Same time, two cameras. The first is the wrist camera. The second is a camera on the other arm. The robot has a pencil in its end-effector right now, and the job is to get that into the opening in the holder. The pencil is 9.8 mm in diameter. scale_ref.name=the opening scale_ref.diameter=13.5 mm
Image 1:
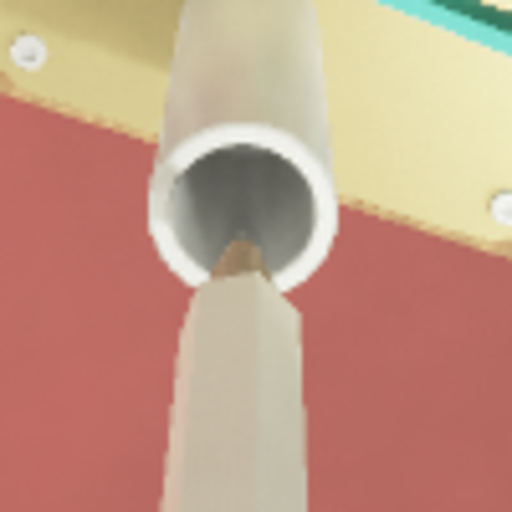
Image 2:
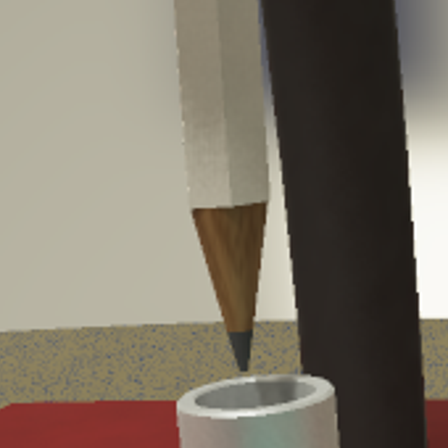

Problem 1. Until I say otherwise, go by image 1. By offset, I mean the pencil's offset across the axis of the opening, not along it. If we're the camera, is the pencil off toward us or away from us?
away from us
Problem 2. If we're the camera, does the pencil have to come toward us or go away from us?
toward us
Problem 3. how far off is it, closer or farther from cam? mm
farther, 1 mm
